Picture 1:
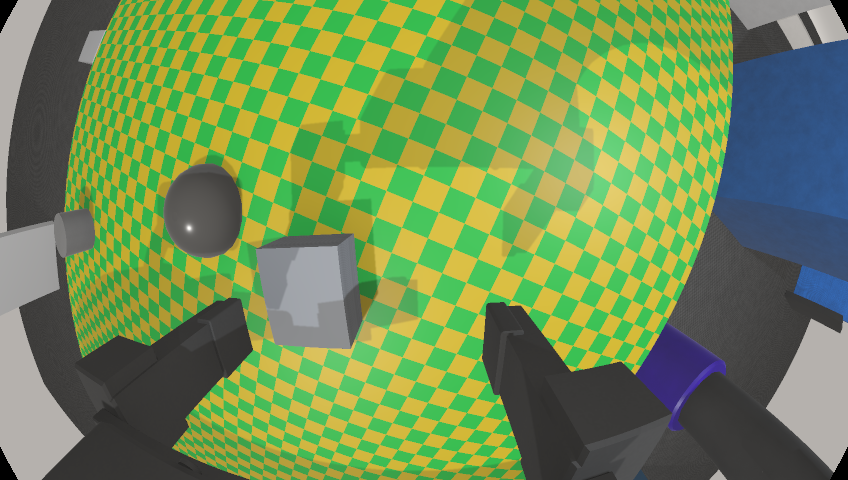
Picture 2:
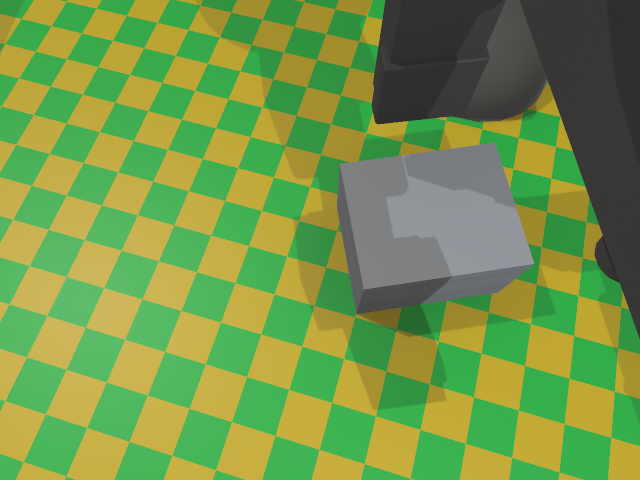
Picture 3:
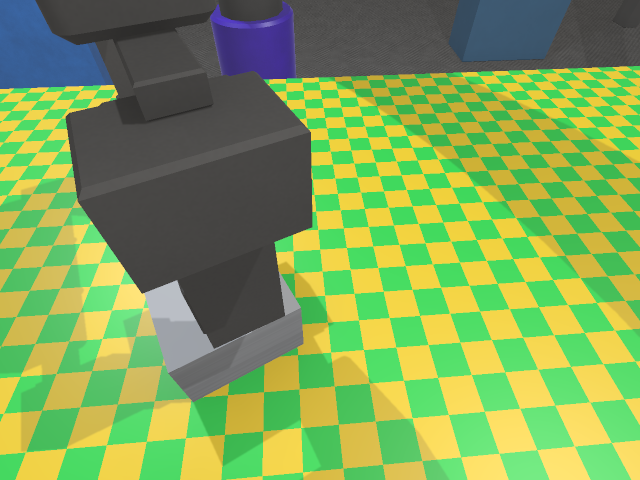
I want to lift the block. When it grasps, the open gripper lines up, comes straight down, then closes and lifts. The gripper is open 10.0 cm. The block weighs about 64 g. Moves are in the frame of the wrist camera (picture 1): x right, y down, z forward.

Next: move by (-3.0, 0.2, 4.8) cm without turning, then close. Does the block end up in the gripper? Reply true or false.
true
